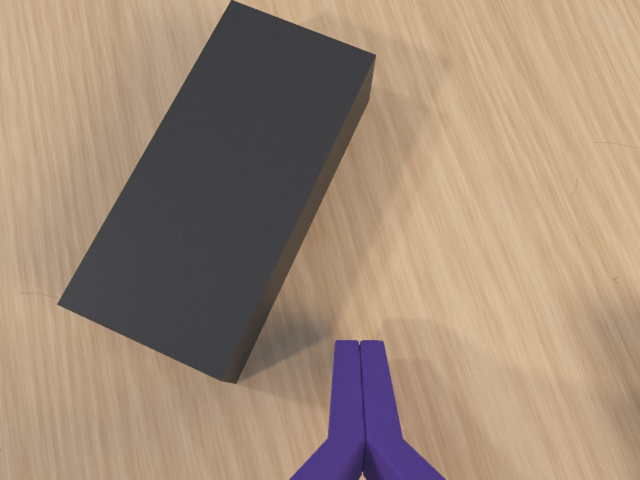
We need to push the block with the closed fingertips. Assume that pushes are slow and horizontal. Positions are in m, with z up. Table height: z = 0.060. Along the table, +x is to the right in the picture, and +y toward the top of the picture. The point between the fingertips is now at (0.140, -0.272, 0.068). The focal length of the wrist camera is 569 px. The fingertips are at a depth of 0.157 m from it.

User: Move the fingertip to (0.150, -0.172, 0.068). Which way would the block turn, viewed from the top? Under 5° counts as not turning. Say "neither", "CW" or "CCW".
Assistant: neither

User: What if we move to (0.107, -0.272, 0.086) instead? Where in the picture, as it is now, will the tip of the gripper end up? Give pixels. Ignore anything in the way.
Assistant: (231, 356)

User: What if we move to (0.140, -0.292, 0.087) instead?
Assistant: (364, 440)

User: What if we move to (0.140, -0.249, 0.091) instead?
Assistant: (362, 259)
